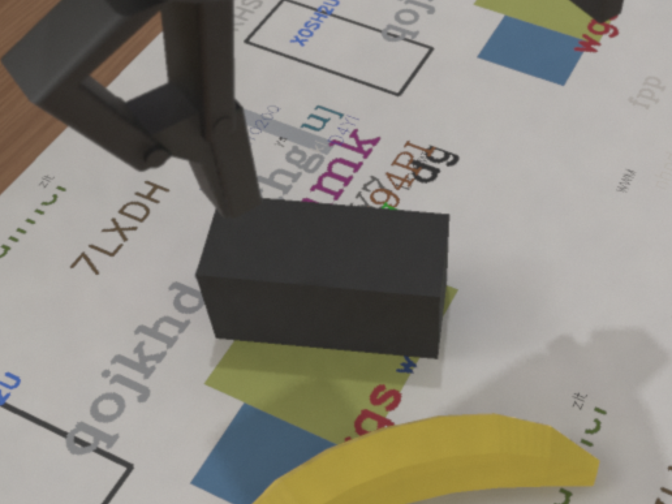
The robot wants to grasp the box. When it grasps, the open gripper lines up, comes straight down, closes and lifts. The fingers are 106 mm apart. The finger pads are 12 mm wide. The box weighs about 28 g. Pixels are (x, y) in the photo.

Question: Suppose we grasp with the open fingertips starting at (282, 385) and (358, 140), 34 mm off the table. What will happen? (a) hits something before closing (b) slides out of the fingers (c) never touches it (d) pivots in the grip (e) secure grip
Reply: e
